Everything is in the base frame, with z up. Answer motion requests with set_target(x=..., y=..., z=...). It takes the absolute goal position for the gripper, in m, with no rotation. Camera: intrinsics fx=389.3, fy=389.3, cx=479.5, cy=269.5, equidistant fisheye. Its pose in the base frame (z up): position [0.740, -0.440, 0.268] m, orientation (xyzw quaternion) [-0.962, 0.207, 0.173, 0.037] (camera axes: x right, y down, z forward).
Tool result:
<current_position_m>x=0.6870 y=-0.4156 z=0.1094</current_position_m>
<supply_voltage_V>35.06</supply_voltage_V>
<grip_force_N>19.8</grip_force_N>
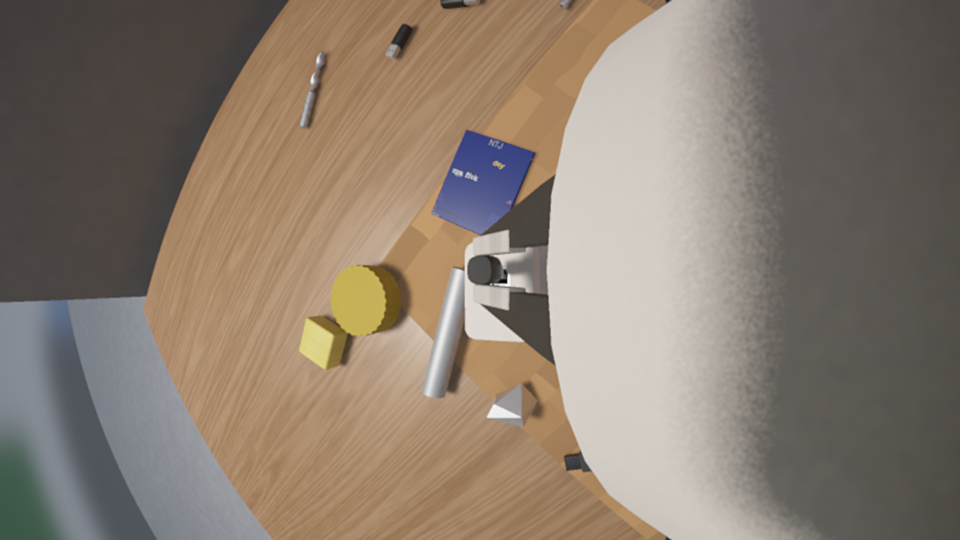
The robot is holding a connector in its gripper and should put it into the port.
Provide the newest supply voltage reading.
35.06 V
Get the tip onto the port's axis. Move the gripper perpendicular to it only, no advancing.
set_target(x=0.6851, y=-0.4186, z=0.1094)
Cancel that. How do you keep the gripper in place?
set_target(x=0.6870, y=-0.4156, z=0.1094)
